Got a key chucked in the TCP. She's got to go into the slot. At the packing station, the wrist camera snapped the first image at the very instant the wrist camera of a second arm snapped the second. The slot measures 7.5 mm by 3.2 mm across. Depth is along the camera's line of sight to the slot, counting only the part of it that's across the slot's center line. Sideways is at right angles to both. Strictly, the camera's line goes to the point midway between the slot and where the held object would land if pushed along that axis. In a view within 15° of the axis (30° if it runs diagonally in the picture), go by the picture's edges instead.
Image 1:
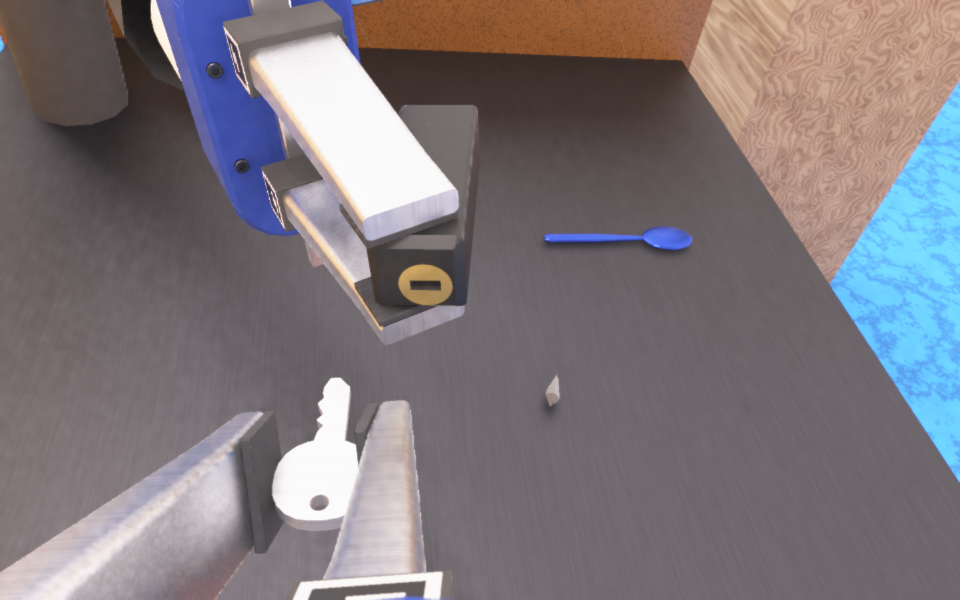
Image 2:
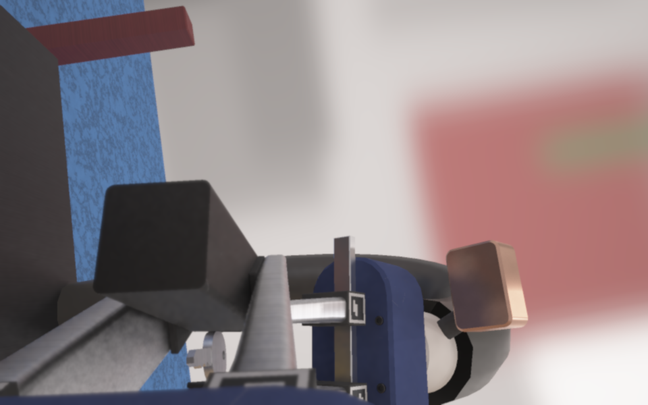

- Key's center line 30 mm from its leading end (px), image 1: (322, 487)
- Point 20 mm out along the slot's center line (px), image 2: (234, 300)
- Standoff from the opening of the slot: 18.7 mm
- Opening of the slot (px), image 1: (425, 285)
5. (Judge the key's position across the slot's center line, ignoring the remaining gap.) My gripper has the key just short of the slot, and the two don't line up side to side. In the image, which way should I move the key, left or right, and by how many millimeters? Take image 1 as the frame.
Right, 16.1 mm
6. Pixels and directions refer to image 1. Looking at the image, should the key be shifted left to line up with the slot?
No
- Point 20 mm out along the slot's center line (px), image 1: (416, 344)
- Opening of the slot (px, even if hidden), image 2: (220, 289)
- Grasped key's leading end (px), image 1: (336, 382)
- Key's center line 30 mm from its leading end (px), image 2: (215, 356)
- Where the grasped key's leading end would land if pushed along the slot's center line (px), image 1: (350, 327)
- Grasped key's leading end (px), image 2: (190, 360)
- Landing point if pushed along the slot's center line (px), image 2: (172, 356)
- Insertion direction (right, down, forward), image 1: [0.05, -0.68, 0.74]
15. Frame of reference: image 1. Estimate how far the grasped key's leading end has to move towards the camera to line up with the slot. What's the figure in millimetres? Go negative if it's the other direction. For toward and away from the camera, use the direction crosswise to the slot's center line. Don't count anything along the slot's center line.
+19.5
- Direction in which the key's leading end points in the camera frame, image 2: [-0.09, -0.25, -0.96]
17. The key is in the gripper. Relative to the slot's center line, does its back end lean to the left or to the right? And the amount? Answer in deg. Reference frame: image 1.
Right, 5 degrees
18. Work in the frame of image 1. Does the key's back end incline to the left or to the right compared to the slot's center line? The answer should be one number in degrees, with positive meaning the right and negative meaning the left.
+5
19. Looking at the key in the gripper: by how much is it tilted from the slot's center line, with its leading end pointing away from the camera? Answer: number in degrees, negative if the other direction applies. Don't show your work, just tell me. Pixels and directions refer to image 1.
+4
